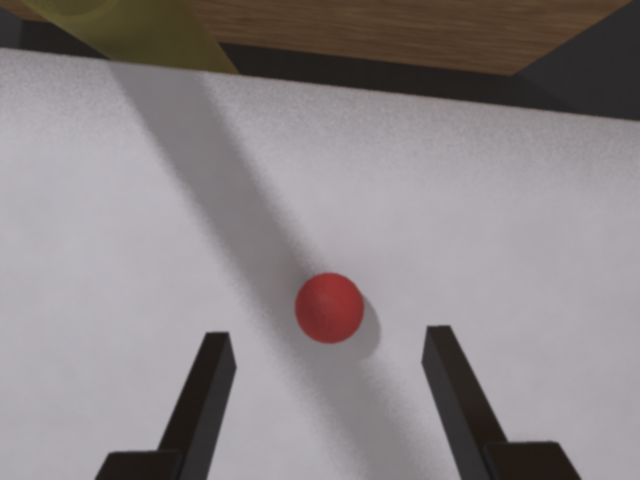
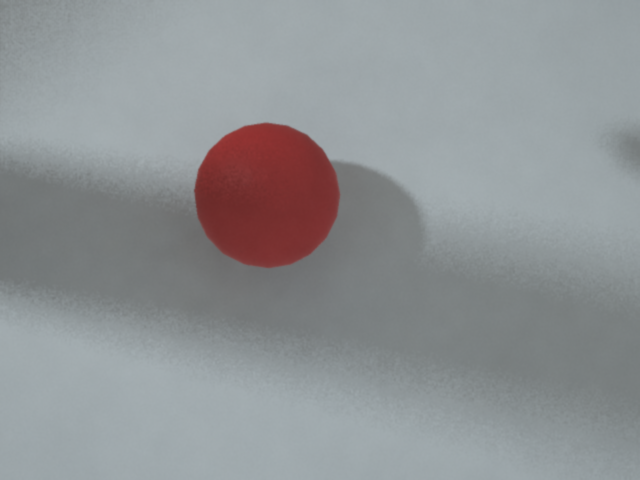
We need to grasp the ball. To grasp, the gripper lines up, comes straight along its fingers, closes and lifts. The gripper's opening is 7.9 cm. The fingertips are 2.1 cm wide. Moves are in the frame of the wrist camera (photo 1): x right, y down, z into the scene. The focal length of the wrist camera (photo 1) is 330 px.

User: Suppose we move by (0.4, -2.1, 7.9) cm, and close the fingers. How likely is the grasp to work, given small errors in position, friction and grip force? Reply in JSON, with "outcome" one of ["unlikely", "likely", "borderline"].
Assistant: {"outcome": "unlikely"}

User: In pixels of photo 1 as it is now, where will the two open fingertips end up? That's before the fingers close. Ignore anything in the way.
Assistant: (271, 275) and (391, 272)

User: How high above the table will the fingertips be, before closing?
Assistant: 4.2 cm
